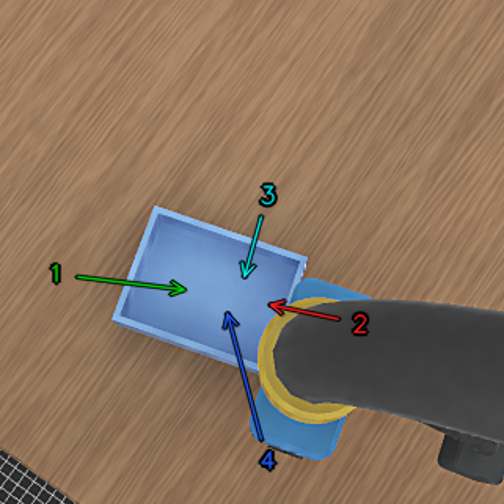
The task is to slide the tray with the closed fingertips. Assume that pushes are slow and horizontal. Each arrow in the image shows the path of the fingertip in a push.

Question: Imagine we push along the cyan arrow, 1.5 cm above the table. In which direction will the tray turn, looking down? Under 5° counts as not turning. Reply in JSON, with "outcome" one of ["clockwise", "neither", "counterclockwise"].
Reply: {"outcome": "clockwise"}
